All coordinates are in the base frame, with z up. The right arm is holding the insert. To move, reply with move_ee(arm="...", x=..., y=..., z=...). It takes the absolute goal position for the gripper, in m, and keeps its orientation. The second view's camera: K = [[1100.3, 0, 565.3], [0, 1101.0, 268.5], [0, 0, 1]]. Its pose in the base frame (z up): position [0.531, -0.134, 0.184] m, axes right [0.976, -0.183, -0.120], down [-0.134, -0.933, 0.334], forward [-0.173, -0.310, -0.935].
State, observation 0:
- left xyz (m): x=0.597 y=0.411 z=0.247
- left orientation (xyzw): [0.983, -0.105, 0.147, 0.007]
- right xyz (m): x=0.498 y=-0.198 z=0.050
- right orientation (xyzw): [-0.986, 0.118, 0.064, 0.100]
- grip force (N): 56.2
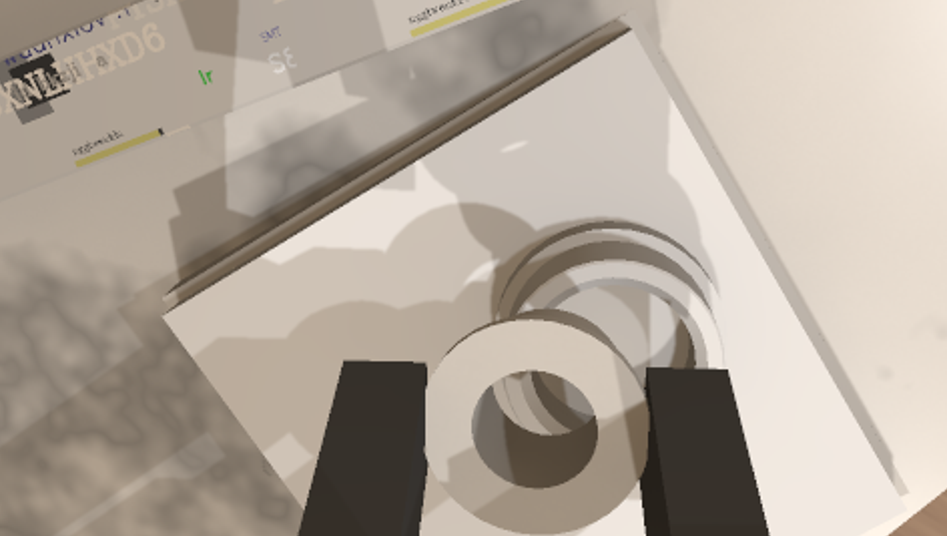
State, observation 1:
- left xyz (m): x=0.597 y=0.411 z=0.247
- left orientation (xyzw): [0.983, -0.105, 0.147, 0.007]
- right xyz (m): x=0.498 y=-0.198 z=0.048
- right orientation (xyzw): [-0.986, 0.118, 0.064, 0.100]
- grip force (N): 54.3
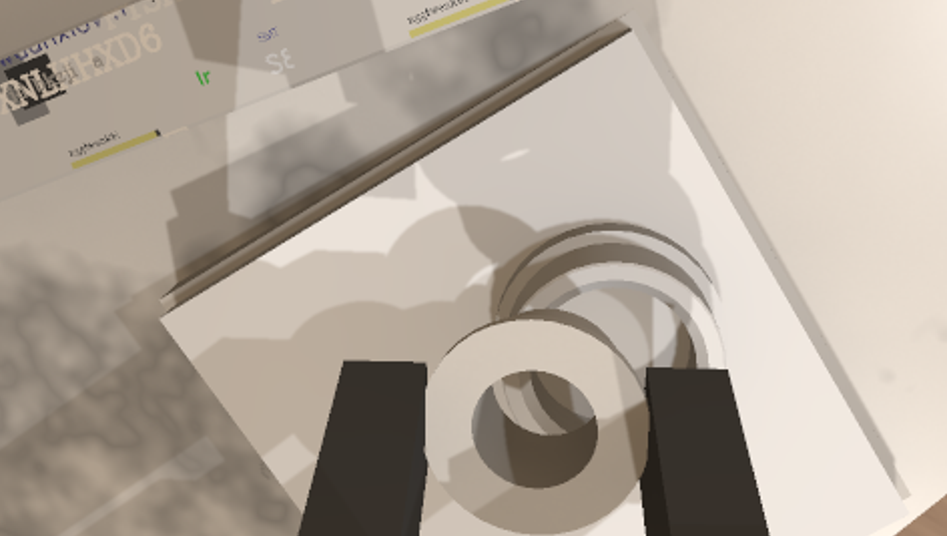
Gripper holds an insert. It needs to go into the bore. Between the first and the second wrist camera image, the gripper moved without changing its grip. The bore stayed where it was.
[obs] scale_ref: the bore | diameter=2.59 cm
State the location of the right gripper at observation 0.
x=0.498 y=-0.198 z=0.050

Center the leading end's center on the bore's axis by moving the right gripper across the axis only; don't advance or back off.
move_ee(arm="right", x=0.507, y=-0.201, z=0.047)

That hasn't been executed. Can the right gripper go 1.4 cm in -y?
move_ee(arm="right", x=0.498, y=-0.212, z=0.048)
